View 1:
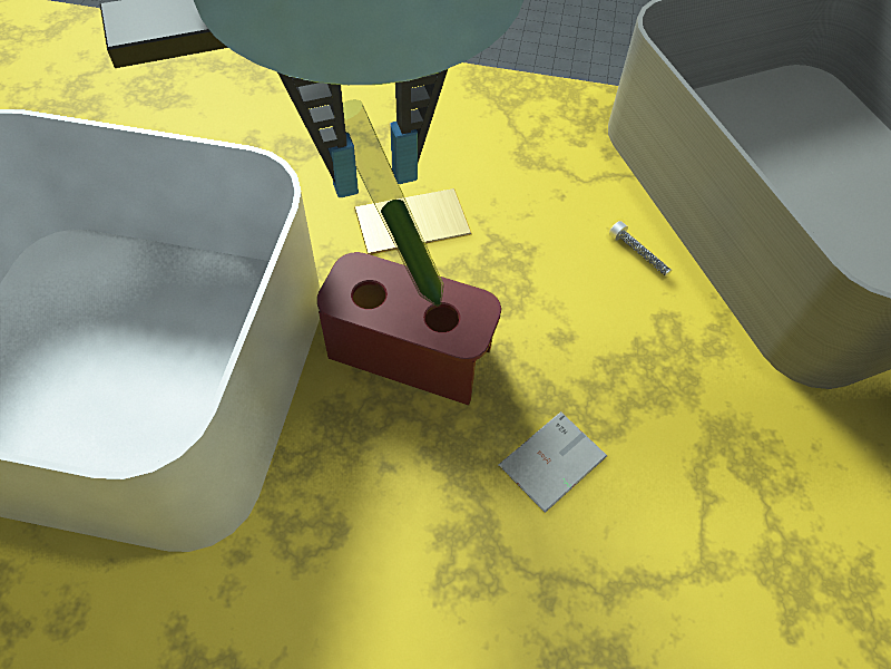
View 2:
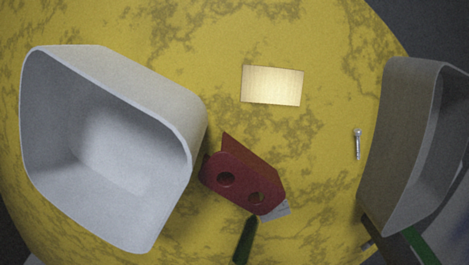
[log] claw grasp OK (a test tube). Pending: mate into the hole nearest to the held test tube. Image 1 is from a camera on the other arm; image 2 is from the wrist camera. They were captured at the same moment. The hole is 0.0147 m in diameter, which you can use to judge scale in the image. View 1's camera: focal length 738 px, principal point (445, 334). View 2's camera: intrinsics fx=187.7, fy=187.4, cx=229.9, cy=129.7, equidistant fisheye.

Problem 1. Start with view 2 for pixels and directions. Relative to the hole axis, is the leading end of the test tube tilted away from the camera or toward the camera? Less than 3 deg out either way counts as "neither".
Away
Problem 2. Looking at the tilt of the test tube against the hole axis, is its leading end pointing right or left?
Right
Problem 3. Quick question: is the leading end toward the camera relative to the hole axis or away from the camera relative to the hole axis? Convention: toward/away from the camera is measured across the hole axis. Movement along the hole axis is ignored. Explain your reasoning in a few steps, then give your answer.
View 2: leading end at (254, 215), hole at (256, 198)
View 1: leading end at (438, 304), hole at (442, 317)
Let g be the gap along the axis, d the offset away from view 2's camera, and s the offset to the right in view 2
s ≈ -3.9 mm
In view 2 it looks 13.6 mm out along the axis: 0.68 g + 0.74 d + 0.01 s = 13.6
In view 1 it looks 5.3 mm out along the axis: 0.56 g - 0.71 d + 0.43 s = 5.3
Solving: g = 16.5 mm, d = 3.2 mm
So: Away
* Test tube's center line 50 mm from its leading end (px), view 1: (395, 213)
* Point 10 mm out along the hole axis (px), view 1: (442, 303)
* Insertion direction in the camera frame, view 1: [-0.03, 0.54, 0.84]
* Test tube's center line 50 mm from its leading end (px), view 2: (240, 257)
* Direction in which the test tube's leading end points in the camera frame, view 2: [0.27, -0.12, 0.96]
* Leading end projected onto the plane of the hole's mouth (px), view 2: (252, 201)
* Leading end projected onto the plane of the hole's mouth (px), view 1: (437, 326)
